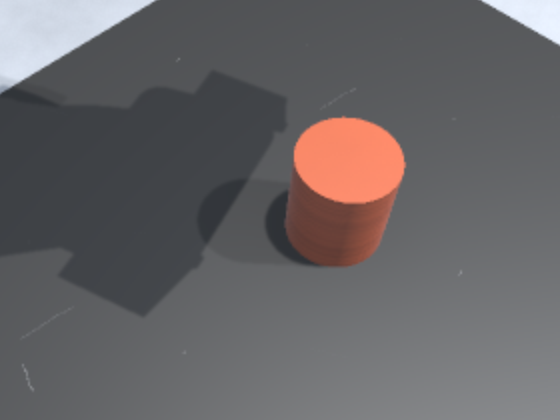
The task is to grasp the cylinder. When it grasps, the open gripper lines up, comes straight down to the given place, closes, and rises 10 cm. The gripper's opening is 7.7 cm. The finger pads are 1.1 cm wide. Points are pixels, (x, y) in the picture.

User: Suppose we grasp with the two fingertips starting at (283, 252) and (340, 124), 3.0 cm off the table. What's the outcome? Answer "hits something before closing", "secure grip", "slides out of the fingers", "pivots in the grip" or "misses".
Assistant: secure grip
